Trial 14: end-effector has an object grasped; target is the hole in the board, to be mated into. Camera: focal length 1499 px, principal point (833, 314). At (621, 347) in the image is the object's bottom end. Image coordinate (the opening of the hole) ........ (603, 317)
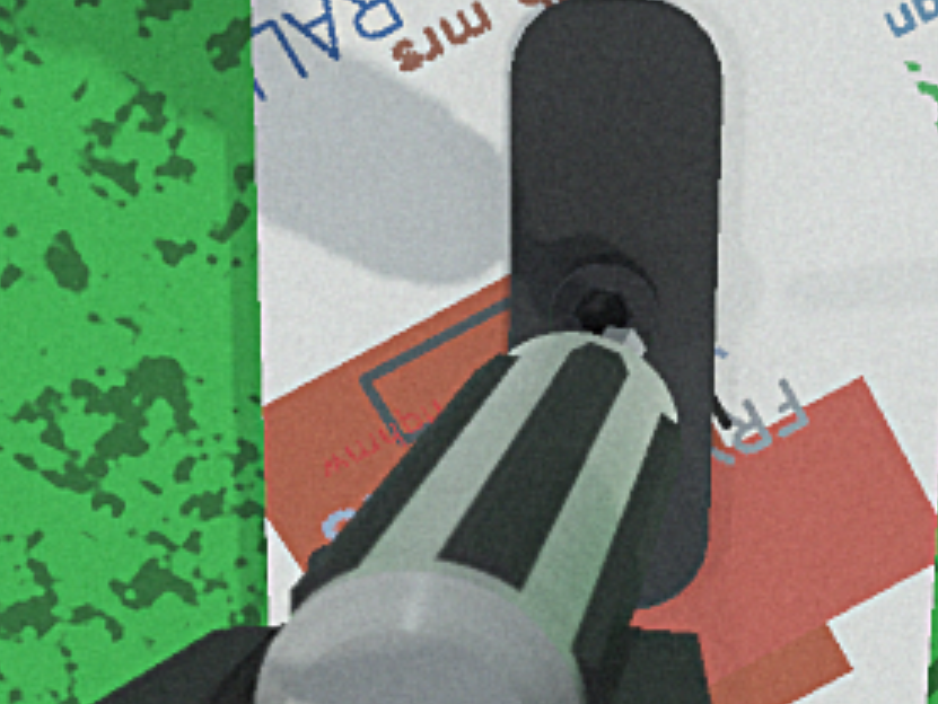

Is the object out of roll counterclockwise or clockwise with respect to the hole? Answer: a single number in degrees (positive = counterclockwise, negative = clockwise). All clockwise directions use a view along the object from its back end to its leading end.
+2

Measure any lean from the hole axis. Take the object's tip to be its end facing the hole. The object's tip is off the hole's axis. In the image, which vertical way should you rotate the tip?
Down

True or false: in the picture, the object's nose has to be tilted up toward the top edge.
False

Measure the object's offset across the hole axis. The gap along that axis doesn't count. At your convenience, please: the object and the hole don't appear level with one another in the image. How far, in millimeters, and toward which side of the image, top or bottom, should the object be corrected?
Toward the top, 2.6 mm

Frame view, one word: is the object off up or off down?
down

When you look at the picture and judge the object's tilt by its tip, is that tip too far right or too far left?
The tip is too far right.

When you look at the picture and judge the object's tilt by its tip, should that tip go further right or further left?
The tip should go further left.

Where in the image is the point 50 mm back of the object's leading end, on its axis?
(550, 478)

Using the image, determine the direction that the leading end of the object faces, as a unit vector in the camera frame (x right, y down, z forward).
[0.01, -0.25, 0.97]

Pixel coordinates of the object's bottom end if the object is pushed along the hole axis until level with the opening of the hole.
(622, 335)

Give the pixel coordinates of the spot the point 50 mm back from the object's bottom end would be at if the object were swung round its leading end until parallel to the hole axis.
(606, 453)

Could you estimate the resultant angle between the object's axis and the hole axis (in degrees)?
7°
